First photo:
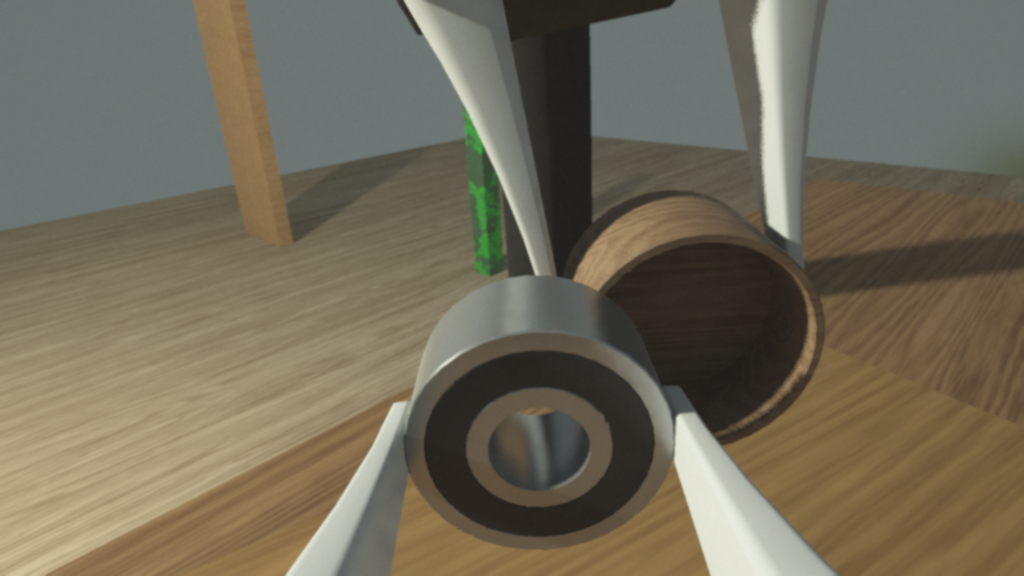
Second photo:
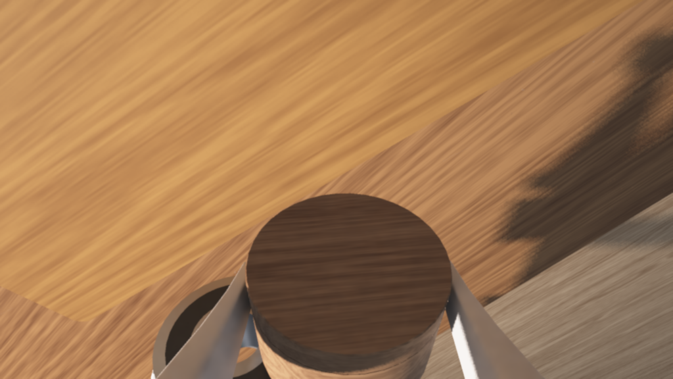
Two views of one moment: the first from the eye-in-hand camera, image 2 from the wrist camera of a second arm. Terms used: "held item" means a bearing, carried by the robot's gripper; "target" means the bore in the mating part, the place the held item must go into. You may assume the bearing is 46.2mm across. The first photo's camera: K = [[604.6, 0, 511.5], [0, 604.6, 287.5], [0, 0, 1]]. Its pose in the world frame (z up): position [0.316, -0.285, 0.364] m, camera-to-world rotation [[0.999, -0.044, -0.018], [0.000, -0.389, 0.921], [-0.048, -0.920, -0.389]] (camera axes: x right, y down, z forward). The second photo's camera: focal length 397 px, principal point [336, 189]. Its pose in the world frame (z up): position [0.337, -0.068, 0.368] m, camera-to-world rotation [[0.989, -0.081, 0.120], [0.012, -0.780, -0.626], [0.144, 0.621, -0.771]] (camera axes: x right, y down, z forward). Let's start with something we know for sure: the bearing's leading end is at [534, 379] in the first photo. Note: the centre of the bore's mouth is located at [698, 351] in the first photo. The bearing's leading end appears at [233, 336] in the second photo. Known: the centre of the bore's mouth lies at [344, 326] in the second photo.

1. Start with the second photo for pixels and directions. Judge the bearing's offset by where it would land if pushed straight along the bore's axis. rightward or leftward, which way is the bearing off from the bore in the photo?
leftward
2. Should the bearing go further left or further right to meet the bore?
right
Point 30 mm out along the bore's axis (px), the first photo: [751, 445]
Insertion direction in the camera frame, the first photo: [0.00, -0.40, 0.92]
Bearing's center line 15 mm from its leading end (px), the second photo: [240, 360]
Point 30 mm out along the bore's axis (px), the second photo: [342, 373]
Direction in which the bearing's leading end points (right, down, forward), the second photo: [0.01, -0.77, -0.64]
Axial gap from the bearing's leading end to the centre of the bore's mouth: 2.9 mm
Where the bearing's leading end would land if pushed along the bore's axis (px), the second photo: [231, 331]
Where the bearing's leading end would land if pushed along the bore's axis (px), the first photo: [534, 371]
